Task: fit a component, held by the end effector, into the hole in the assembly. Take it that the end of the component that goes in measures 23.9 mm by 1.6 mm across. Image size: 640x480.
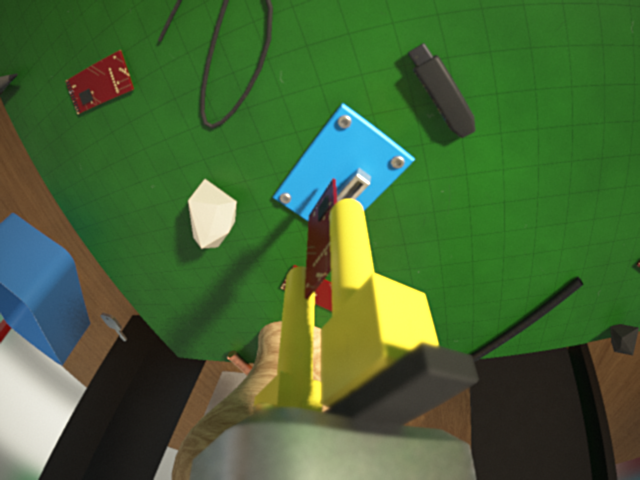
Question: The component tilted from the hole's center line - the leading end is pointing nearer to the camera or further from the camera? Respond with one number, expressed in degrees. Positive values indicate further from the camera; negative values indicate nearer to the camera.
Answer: 3
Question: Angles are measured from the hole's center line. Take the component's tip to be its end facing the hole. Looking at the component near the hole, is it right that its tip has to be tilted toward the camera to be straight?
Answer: Yes
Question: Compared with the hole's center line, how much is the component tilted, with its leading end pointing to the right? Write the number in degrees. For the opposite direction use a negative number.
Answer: -11
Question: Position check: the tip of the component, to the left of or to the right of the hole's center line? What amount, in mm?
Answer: Left, 10.7 mm
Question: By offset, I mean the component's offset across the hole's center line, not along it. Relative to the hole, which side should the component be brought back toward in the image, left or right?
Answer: Right
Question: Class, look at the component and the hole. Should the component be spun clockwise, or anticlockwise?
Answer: clockwise
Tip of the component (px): (321, 197)
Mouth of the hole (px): (344, 200)
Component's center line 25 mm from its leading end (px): (321, 229)
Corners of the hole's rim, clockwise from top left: (358, 180), (363, 184), (332, 218), (326, 214)
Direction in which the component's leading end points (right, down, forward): [0.00, -0.63, 0.78]
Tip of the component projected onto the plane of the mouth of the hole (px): (322, 196)
